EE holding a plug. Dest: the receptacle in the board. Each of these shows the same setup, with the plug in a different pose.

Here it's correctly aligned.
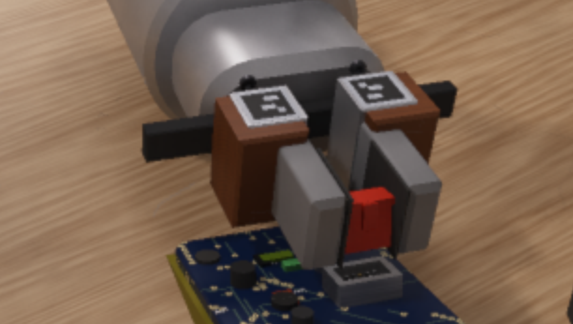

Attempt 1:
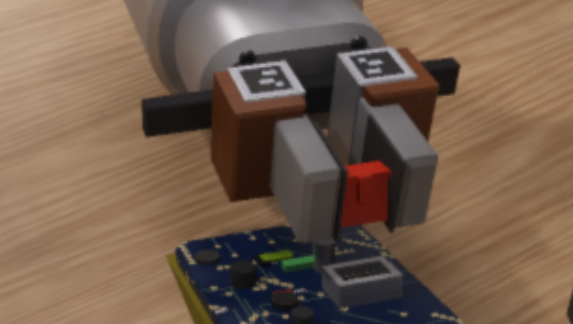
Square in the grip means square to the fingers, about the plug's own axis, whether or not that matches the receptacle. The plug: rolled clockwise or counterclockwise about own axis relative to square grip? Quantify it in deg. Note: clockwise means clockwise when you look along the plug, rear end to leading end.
0 deg
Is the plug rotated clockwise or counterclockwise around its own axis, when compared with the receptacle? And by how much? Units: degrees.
clockwise, 2 deg
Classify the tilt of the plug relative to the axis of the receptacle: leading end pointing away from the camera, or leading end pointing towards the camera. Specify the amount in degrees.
0 deg
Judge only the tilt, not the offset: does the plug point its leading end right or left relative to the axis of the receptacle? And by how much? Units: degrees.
0 deg
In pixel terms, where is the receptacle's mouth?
[361, 270]
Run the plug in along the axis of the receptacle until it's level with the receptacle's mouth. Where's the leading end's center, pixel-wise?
[358, 266]

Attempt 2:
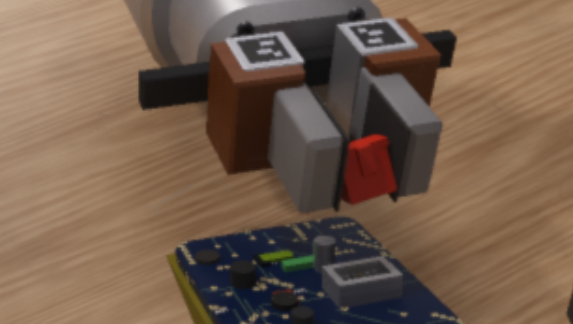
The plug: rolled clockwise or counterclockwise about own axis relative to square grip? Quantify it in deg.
clockwise, 1 deg
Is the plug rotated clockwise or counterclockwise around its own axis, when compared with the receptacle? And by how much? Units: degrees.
0 deg
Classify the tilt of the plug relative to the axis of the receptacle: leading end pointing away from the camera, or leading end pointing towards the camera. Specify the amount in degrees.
towards, 8 deg
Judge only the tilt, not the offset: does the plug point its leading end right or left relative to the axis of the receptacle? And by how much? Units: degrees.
right, 14 deg
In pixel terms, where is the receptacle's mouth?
[361, 270]
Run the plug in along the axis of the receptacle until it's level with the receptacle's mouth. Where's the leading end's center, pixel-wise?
[368, 268]

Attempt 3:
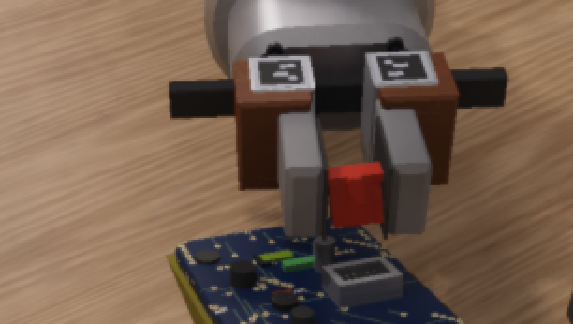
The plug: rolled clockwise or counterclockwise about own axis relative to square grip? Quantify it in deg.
0 deg
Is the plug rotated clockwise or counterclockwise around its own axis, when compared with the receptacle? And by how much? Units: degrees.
clockwise, 17 deg
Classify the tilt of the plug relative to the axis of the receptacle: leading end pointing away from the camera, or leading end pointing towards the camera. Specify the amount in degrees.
away, 2 deg
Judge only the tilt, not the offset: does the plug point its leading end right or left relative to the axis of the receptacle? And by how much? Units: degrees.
right, 4 deg
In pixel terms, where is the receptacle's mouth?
[361, 270]
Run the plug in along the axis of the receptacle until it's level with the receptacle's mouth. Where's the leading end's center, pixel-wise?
[356, 272]
